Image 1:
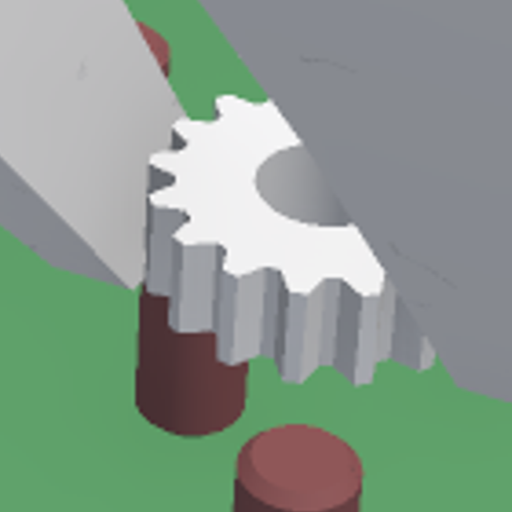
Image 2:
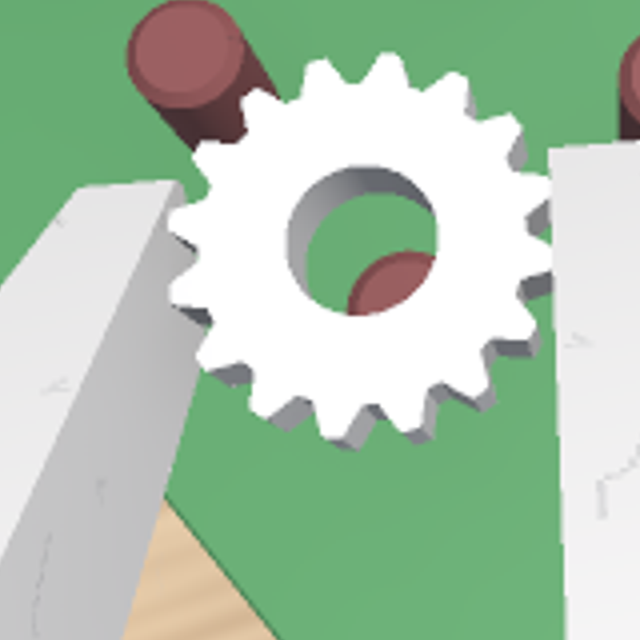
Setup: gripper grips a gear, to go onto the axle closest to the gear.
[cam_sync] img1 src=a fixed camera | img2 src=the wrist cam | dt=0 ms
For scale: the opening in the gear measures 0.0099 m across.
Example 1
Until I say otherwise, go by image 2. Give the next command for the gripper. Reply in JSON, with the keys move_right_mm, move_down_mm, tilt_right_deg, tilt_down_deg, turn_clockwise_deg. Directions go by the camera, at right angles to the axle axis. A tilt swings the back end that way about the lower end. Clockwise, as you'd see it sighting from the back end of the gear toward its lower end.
{"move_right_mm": 0.0, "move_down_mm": 0.0, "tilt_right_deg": 0, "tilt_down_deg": 0, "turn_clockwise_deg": 0}
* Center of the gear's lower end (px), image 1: (317, 271)
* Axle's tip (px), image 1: (300, 457)
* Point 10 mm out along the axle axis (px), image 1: (309, 353)
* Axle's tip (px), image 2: (406, 308)
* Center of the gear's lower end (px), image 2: (377, 263)
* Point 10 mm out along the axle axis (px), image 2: (390, 284)
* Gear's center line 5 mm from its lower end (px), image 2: (367, 248)
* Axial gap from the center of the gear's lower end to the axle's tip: 17.6 mm
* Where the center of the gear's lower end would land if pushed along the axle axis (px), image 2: (406, 308)
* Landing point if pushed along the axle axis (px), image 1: (300, 457)
